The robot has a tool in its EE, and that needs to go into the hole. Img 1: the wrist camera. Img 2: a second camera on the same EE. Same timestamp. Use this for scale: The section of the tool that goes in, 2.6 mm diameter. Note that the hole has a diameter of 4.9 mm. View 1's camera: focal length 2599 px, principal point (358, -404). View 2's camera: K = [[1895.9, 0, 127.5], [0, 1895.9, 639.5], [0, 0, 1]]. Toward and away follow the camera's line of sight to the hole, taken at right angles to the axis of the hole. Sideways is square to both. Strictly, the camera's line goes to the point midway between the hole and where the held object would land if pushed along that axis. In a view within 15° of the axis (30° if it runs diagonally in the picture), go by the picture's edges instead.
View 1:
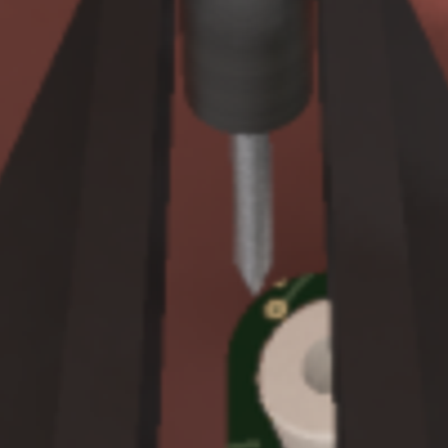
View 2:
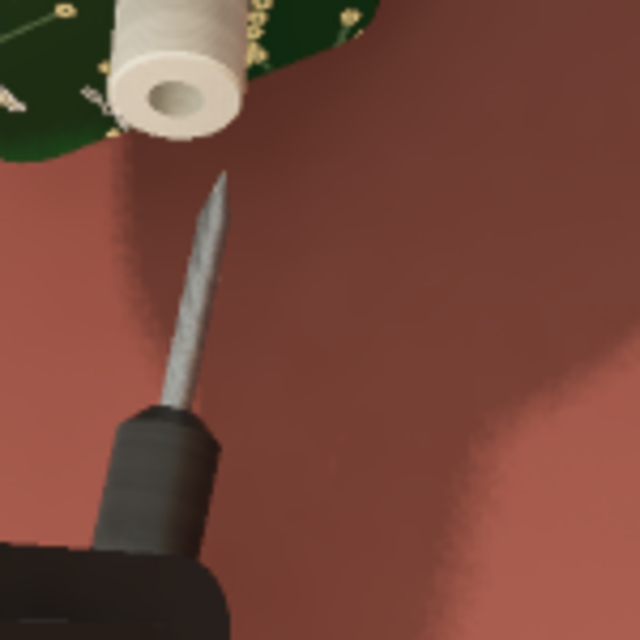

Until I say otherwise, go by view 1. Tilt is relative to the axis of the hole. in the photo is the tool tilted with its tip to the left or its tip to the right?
left
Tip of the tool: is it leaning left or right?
Left.
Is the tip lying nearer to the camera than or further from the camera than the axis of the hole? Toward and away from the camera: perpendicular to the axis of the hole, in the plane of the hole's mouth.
Further
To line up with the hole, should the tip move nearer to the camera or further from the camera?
Nearer
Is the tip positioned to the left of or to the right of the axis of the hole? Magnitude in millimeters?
3 mm left
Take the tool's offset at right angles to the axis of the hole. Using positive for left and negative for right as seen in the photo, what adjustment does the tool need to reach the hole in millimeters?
-3 mm
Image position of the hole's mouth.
(333, 364)
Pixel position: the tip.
(254, 292)
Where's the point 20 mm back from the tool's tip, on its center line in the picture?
(249, 116)
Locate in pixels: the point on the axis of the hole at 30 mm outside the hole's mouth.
(236, 138)
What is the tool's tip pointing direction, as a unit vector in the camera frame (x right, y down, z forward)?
[-0.01, 0.77, 0.64]
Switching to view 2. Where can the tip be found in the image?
(224, 174)
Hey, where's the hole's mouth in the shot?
(176, 99)
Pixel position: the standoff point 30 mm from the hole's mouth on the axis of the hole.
(152, 408)
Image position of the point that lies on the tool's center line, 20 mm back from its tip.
(177, 399)
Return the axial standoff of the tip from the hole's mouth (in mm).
8
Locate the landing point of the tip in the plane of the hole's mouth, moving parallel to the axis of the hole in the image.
(229, 96)
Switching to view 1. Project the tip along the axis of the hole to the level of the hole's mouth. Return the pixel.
(279, 347)
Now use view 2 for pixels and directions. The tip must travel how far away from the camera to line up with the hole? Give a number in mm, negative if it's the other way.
+1
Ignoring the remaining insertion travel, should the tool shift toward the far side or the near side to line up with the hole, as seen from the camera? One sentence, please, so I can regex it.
It should shift toward the far side.
